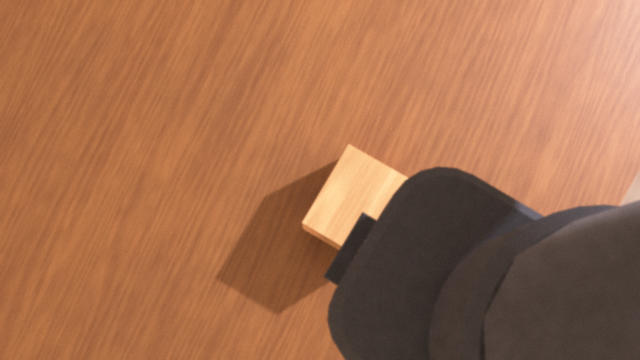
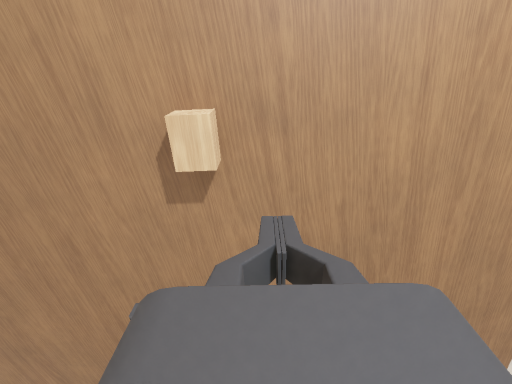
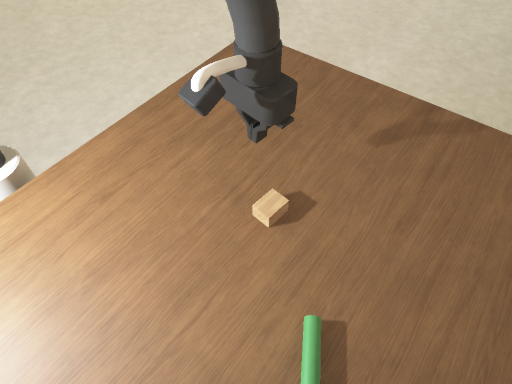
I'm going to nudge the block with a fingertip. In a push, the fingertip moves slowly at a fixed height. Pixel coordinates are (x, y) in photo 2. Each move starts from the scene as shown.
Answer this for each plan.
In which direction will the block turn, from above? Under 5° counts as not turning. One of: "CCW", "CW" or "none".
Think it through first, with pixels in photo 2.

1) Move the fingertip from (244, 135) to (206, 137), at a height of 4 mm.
Center of mass: (195, 140)
The line of the push goes through the center of mass.
That leaves almost no lever to turn it.
Answer: none

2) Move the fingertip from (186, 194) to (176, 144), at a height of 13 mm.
Center of mass: (195, 140)
Looking along the push, its line passes 16 mm left of the center of mass.
Pushing on the left turns it clockwise.
Answer: CW

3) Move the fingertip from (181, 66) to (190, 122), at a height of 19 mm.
Center of mass: (195, 140)
The line of the push goes through the center of mass.
That leaves almost no lever to turn it.
Answer: none

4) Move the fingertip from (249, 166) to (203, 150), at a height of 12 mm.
Center of mass: (195, 140)
Looking along the push, its line passes 7 mm left of the center of mass.
Pushing on the left turns it clockwise.
Answer: CW

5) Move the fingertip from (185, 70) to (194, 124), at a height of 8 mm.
Center of mass: (195, 140)
The line of the push goes through the center of mass.
That leaves almost no lever to turn it.
Answer: none
